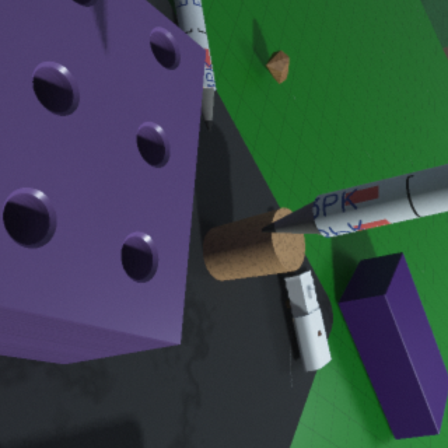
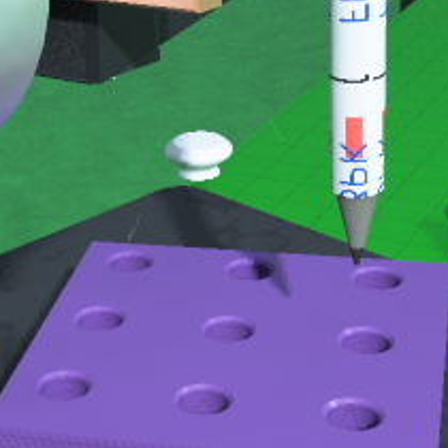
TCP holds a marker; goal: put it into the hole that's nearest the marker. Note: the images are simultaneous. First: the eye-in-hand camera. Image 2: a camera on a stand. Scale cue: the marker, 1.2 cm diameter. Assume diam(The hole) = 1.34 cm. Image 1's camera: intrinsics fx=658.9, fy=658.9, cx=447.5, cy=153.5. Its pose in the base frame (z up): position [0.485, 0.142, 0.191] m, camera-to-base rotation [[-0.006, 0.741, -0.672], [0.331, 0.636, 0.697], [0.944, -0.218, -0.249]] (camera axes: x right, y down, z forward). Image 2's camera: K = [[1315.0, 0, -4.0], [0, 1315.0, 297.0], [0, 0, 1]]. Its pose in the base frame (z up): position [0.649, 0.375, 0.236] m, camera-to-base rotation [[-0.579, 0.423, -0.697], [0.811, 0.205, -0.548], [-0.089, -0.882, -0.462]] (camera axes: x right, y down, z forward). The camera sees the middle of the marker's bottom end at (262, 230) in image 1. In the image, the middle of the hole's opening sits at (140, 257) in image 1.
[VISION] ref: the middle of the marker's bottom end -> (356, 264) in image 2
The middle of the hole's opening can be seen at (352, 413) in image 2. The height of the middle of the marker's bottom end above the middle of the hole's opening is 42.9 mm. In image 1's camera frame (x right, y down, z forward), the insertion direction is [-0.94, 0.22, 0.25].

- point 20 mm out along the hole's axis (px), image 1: (196, 245)
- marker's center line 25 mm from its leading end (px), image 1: (340, 212)
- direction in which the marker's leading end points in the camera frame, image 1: [-0.93, 0.23, 0.28]
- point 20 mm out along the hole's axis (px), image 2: (355, 346)
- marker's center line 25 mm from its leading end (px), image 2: (356, 167)
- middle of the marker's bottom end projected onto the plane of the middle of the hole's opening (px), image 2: (350, 413)
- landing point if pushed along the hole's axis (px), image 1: (138, 257)

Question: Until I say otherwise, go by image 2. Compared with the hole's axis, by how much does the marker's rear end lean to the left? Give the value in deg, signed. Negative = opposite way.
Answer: 2

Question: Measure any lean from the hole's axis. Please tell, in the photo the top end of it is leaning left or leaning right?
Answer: left
